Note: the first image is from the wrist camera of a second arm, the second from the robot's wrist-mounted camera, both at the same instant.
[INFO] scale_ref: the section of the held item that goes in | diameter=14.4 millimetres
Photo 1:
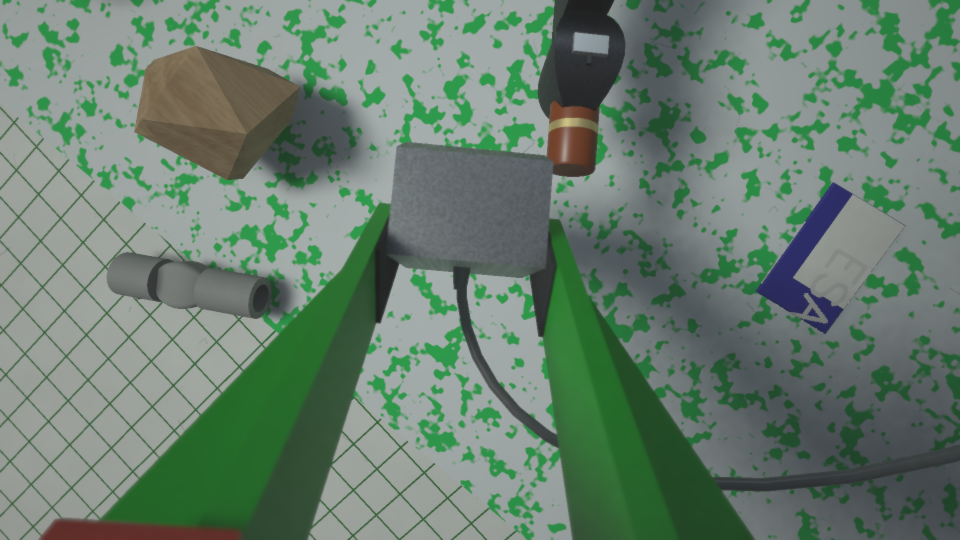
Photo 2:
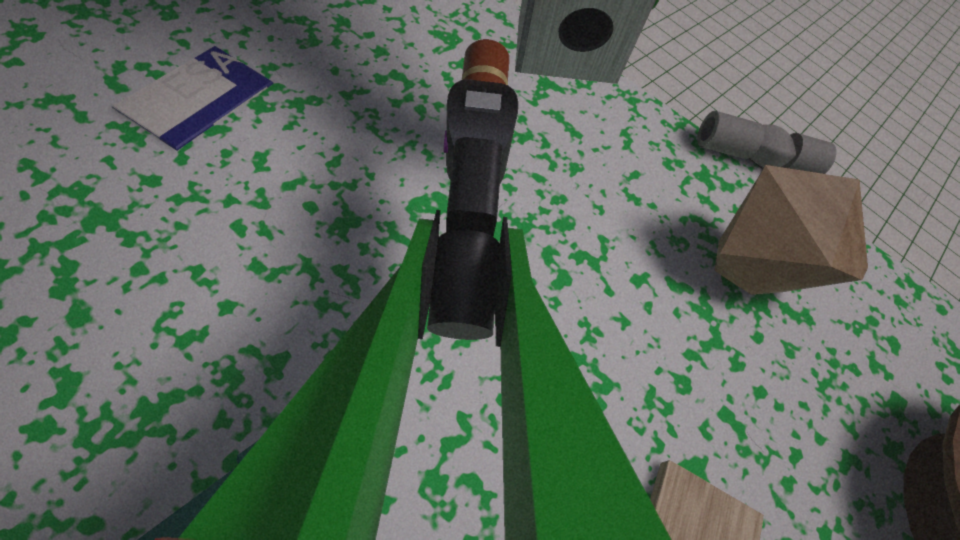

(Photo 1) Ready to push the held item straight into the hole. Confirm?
No. Move the held item 28.0 mm left and 12.4 mm closer to the camera. Then guide it straight in.
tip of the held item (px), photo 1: (570, 170)
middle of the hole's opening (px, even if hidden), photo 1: (470, 169)
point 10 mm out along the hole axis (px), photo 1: (473, 134)
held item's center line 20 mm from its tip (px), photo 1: (575, 104)
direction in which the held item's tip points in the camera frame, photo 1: [-0.08, 0.99, -0.07]
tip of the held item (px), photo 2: (487, 56)
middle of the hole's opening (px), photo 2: (585, 30)
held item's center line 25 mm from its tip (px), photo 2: (480, 120)
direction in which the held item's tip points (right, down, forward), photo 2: [0.08, -0.93, 0.36]
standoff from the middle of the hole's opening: 5.2 mm
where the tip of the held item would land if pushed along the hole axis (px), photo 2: (488, 43)
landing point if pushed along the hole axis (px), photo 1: (568, 188)
